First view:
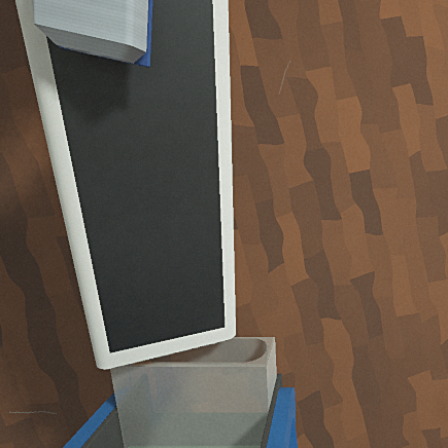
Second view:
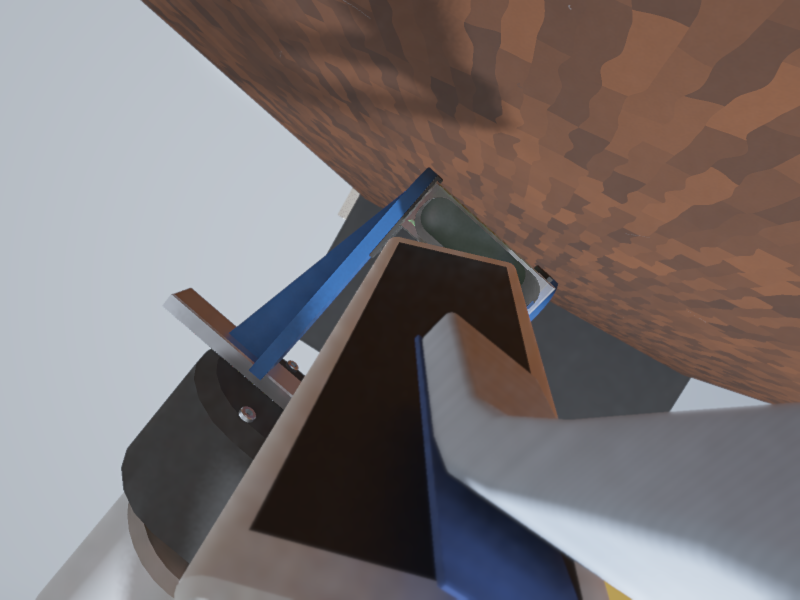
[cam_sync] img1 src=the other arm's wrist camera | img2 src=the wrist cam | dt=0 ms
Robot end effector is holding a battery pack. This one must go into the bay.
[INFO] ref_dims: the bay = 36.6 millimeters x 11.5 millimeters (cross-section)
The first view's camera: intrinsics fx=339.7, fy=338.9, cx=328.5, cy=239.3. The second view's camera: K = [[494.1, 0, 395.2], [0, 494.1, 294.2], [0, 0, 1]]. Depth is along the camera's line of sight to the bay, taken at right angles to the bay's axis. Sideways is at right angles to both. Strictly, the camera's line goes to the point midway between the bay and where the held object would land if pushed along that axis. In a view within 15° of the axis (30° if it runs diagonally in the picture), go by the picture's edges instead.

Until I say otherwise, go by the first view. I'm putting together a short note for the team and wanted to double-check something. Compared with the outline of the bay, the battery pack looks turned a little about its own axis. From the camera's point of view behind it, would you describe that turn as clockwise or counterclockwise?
Counterclockwise

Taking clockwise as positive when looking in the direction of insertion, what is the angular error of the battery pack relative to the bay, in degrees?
-29°

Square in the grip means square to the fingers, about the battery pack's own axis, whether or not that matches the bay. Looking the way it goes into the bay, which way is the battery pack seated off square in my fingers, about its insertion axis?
Counterclockwise

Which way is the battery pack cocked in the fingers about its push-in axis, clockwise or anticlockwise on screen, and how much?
anticlockwise, 29°

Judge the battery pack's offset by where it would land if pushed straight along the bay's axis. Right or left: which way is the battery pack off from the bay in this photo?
It's off to the left.

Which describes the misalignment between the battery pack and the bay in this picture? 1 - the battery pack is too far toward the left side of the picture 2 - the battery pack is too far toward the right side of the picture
1

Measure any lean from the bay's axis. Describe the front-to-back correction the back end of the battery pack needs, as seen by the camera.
Leaning away from the camera

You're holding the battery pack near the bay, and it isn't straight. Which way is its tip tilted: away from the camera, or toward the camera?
away

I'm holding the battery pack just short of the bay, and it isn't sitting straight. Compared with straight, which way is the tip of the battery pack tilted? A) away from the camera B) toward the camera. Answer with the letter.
A

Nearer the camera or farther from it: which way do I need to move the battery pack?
Farther from it.

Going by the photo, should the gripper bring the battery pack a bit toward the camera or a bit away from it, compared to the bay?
A bit away from the camera, 3 mm.
